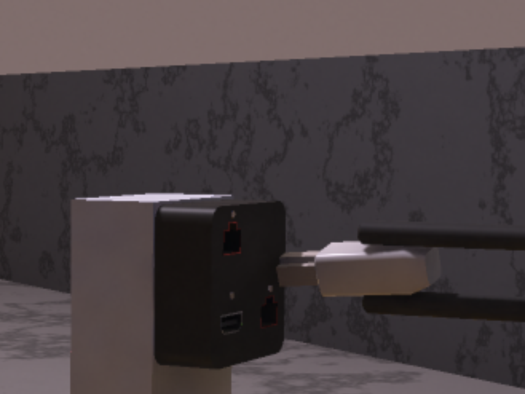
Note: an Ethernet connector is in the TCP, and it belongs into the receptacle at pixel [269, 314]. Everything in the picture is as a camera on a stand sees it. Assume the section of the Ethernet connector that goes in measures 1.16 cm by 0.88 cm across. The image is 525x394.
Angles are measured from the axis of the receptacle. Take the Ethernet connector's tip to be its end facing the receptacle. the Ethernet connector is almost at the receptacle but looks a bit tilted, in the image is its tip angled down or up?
its tip is angled down.
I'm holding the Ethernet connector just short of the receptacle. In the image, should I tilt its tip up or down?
Up
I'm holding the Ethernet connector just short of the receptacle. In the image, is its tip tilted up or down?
Down
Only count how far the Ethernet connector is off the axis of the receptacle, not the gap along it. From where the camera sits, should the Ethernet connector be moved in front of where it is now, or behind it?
in front
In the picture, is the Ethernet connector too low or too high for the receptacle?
It's too high in the picture.
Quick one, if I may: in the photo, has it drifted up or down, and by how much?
Up, 14 mm
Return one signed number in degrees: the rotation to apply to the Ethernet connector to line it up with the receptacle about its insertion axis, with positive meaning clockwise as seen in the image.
15
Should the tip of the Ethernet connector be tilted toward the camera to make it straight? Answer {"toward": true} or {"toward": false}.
{"toward": true}
